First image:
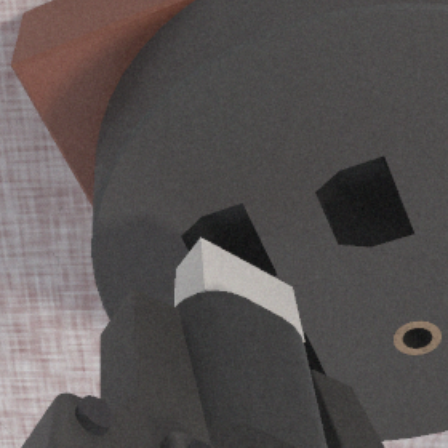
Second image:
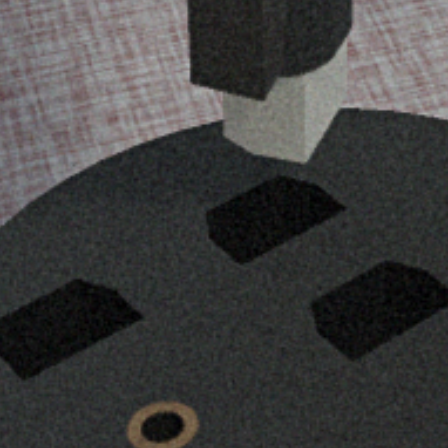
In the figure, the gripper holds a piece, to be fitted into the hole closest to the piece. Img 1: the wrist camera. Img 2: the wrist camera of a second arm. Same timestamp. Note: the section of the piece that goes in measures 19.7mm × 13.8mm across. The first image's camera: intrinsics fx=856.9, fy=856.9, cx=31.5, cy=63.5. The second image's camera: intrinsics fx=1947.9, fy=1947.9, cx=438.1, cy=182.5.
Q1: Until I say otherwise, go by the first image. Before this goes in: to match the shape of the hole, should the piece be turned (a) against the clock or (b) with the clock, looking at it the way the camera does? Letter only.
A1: b

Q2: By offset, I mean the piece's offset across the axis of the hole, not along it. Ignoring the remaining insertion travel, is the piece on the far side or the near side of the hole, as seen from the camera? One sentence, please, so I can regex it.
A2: It is on the near side.

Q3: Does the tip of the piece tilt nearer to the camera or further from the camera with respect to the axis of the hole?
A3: further

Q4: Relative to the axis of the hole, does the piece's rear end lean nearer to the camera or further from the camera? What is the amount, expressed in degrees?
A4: nearer, 5°
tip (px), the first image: (225, 287)
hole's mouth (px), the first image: (226, 250)
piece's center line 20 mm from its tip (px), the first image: (234, 363)
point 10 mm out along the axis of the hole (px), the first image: (232, 284)
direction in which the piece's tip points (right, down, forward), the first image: [0.13, -0.39, 0.91]
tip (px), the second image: (283, 121)
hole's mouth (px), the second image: (268, 214)
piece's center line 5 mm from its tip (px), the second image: (283, 93)
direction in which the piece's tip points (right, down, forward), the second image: [-0.03, 0.82, 0.58]
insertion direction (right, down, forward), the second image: [0.05, 0.78, 0.62]
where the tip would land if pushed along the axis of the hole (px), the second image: (293, 201)
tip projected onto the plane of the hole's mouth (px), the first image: (217, 233)

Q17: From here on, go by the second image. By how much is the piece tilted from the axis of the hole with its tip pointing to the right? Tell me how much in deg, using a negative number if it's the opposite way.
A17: -5

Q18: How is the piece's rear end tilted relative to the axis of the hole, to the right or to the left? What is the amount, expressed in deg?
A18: right, 5°
